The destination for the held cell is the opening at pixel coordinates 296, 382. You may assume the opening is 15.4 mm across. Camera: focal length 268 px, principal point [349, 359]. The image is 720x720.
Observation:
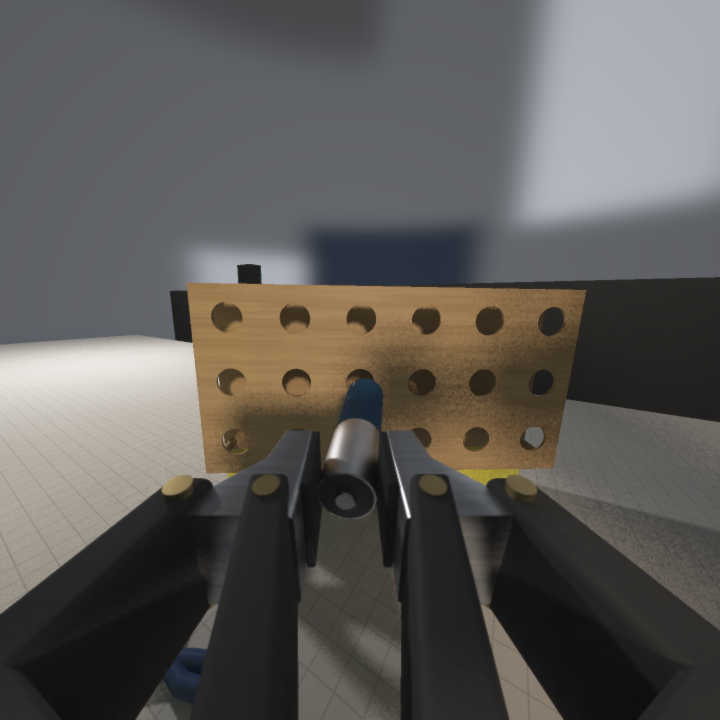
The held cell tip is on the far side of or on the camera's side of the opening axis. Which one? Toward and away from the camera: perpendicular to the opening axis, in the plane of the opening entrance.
Camera's side
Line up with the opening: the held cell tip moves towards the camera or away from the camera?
Away
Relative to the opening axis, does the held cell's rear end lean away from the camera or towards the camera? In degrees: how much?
11° away
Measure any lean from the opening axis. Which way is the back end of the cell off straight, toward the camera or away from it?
Away from the camera, by 11°.
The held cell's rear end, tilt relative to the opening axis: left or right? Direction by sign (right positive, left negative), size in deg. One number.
-9
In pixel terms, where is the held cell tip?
[365, 394]
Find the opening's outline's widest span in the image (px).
29
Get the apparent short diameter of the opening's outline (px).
28
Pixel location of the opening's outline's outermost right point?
[311, 384]
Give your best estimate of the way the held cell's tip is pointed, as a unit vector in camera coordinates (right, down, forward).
[0.14, -0.35, 0.93]
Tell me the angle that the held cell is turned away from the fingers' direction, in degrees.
8
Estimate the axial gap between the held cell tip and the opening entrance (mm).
35
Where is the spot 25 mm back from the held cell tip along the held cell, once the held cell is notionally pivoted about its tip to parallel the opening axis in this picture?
[373, 420]
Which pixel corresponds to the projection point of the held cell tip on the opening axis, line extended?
[283, 408]
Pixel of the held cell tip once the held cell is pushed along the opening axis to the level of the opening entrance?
[358, 372]
